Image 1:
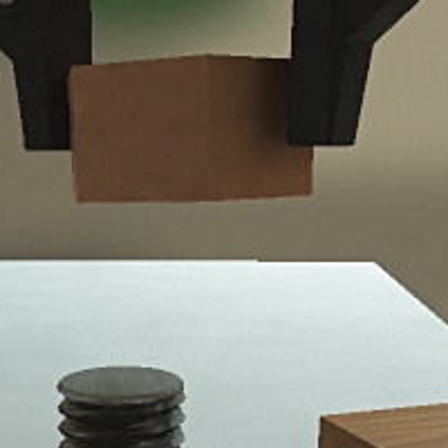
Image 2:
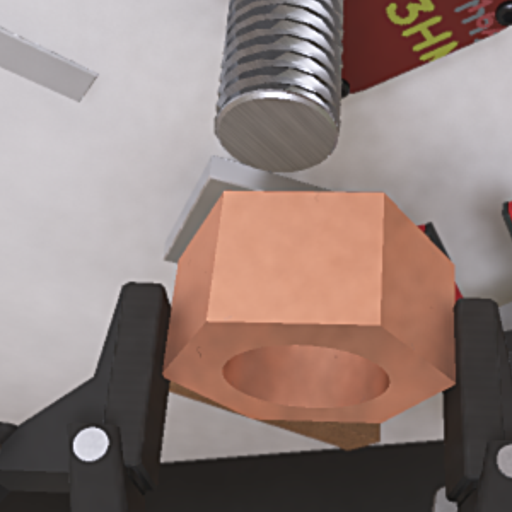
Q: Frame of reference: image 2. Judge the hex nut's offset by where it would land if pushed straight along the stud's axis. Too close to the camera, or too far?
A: Too close.
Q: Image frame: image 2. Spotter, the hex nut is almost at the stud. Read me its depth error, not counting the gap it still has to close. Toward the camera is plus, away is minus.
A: +9.5 mm
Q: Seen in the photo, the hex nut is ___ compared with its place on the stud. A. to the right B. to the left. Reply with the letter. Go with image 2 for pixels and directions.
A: A
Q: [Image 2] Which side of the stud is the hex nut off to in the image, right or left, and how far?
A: Right, 7.8 mm
